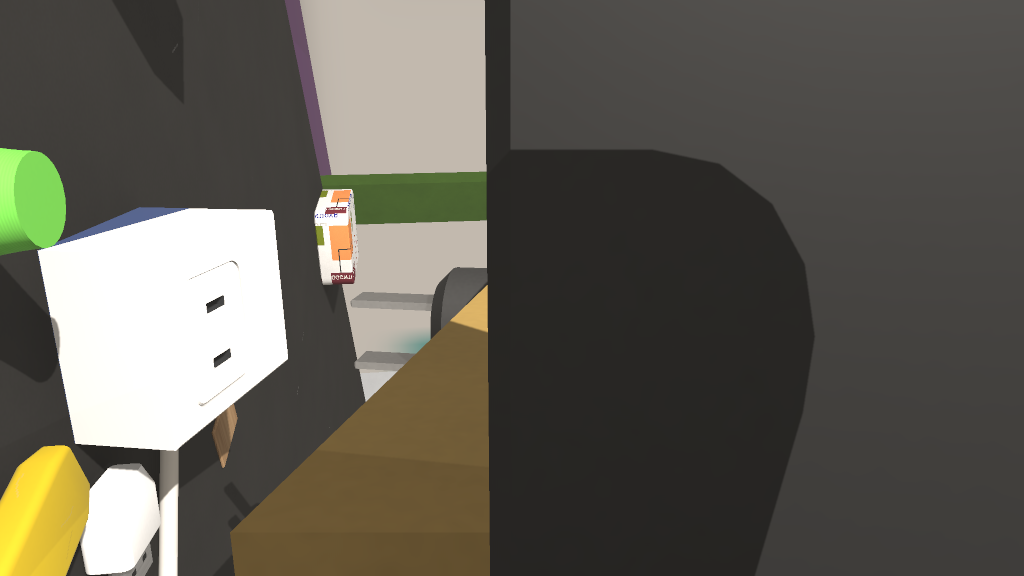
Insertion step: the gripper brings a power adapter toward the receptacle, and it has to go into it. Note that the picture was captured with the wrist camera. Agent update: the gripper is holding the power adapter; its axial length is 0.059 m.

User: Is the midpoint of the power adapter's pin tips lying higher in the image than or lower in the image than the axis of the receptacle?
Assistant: higher
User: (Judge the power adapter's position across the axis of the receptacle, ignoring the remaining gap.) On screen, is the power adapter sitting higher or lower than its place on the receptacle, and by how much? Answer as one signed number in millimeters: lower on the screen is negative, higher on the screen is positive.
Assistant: +1.6 mm
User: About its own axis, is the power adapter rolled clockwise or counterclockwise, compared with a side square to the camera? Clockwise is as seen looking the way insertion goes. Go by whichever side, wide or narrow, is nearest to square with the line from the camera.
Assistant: counterclockwise
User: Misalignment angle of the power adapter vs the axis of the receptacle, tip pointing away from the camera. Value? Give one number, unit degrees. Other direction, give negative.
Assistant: 0.3
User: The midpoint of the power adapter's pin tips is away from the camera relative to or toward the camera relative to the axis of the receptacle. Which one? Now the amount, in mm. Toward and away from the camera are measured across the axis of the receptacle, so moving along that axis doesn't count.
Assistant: toward, 10.6 mm
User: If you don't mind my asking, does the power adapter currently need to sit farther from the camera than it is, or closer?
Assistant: farther
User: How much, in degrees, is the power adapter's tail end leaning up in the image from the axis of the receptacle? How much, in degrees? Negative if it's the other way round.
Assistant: -0.4
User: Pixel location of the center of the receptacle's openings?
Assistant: (219, 331)
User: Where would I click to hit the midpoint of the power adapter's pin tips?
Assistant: (357, 329)
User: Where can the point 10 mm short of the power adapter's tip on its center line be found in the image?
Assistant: (405, 332)
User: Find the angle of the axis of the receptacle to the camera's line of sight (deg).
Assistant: 59.4°
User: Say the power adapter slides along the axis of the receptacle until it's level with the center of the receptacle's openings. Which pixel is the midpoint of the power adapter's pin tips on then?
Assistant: (191, 322)
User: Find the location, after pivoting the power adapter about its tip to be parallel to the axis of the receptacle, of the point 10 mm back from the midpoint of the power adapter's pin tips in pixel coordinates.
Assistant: (405, 331)
